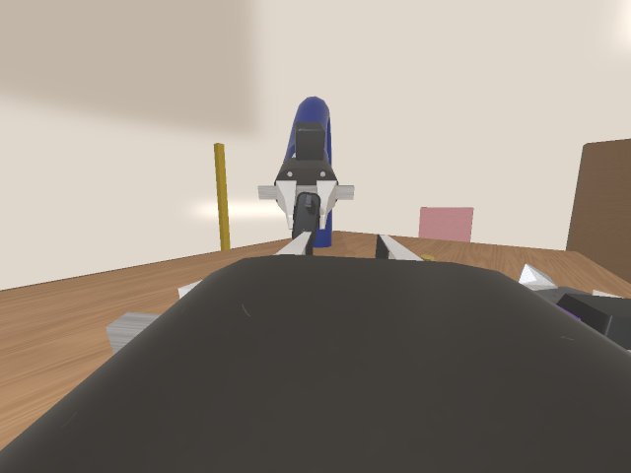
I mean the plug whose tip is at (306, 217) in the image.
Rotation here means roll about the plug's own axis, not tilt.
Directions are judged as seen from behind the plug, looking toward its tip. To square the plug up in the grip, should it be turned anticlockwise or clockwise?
Clockwise
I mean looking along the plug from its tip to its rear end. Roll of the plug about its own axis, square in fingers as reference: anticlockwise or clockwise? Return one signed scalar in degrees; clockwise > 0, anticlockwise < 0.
8
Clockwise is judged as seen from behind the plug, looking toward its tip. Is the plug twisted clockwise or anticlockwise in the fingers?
Anticlockwise
